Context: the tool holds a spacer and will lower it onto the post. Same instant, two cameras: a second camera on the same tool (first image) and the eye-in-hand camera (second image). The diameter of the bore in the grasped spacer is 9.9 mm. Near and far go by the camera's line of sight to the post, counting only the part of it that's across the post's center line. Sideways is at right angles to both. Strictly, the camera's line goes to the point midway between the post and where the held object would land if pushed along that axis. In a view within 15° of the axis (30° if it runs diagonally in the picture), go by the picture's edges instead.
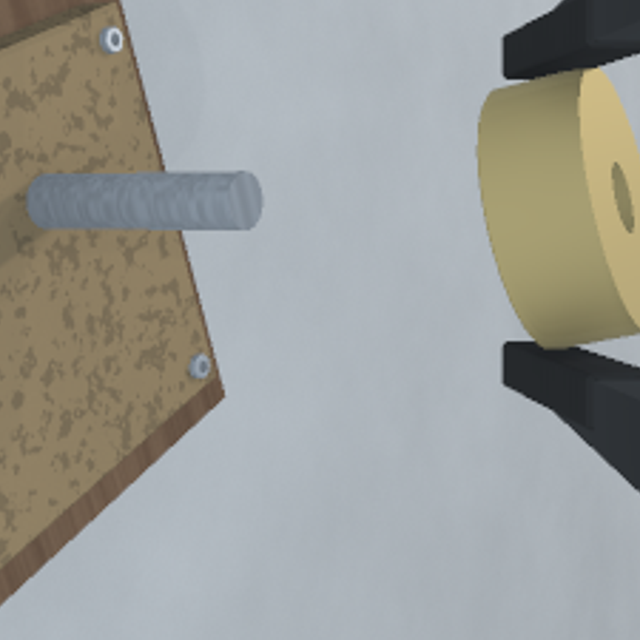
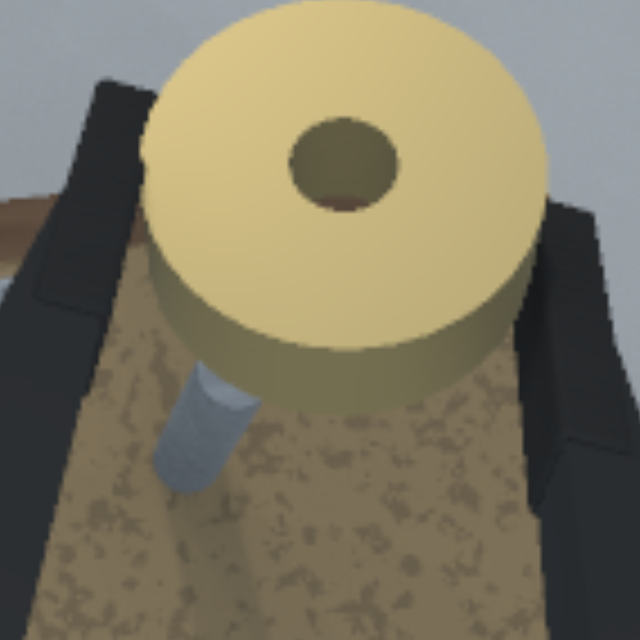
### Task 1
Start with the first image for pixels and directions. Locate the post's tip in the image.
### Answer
(246, 200)
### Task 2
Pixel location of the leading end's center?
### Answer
(526, 218)
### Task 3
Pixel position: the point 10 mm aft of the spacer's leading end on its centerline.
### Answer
(595, 203)
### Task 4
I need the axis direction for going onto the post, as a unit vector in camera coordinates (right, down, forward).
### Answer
[-0.91, 0.00, 0.41]
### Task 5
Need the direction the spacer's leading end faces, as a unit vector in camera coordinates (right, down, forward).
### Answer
[-0.93, 0.21, 0.30]
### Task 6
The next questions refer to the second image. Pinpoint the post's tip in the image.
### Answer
(236, 369)
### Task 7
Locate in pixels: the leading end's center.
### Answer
(340, 239)
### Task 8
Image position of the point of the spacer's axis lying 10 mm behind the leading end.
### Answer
(342, 186)
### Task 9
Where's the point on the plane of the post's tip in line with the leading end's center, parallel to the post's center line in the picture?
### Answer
(256, 384)
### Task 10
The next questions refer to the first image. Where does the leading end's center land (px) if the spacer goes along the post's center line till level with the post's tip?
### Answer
(241, 218)
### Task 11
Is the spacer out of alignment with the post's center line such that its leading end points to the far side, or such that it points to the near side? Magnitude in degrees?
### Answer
6° to the near side
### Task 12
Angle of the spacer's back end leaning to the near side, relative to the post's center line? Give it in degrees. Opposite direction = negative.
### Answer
-6
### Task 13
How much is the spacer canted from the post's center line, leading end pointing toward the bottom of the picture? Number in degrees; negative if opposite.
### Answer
12
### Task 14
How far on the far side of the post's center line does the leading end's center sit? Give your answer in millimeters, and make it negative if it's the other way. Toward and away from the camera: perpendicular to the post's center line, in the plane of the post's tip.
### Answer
-1.2
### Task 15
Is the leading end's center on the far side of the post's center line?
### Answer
no
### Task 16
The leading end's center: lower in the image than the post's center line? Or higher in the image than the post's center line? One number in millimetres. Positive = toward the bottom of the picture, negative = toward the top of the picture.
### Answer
2.6
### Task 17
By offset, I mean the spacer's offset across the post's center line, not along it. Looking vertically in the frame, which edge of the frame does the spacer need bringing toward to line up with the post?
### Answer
The top edge
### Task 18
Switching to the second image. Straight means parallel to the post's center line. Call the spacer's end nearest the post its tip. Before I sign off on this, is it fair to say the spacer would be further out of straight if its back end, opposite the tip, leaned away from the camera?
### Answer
Yes
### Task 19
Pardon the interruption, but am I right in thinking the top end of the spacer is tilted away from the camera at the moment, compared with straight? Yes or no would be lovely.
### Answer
Yes
